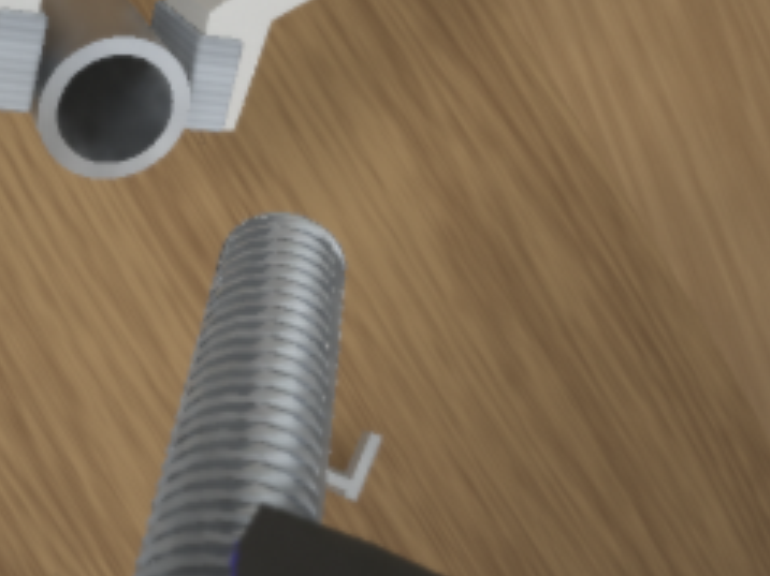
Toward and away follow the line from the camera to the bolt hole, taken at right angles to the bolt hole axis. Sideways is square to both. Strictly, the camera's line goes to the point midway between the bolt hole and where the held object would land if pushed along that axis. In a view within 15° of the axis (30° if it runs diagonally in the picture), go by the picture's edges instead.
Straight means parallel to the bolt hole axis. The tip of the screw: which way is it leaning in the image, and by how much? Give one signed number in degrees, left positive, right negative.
-25°

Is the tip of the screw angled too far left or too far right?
Too far right

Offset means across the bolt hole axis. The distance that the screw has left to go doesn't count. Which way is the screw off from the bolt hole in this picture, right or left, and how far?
Right, 7.0 mm

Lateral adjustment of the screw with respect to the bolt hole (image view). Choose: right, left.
Left

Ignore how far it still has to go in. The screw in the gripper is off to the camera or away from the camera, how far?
Away from the camera, 12.5 mm.

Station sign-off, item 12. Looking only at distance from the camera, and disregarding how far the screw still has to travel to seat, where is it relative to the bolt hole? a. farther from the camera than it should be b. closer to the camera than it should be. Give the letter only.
a

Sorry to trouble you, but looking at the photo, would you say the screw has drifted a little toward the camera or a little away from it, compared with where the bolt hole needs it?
away
